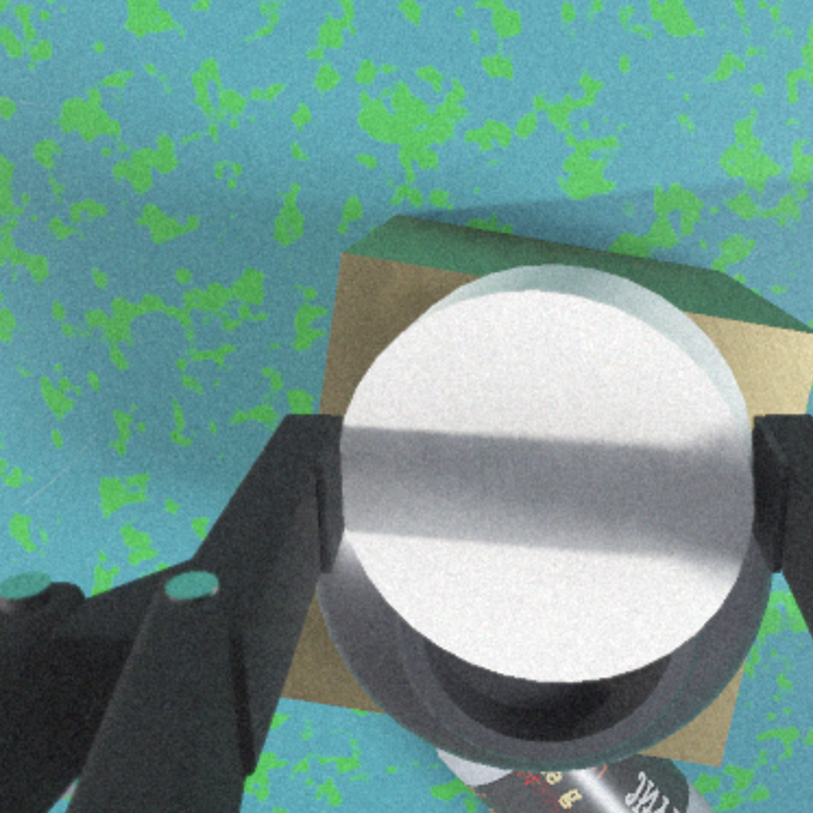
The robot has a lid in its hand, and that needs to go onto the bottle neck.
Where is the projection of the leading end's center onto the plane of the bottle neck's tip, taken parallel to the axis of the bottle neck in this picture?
(555, 436)
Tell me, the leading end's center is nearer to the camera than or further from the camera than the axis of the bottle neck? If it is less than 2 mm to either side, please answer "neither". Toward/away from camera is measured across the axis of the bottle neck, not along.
Nearer
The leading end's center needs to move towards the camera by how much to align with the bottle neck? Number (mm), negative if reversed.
-30
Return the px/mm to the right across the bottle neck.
6.5
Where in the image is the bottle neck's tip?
(549, 627)
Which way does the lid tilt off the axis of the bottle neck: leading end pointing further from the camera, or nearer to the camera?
Nearer
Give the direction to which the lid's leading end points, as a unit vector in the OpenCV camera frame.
[0.20, -0.29, 0.93]
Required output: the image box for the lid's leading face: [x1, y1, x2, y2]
[375, 265, 751, 620]
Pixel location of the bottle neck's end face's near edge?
(533, 486)
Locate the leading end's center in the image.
(557, 451)
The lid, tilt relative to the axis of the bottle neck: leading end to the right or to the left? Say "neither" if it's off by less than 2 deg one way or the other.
Right
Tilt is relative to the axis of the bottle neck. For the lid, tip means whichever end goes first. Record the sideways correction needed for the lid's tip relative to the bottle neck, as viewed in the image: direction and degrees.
Left, 12.3°
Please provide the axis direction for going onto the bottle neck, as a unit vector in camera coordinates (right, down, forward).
[0.00, -0.21, 0.98]
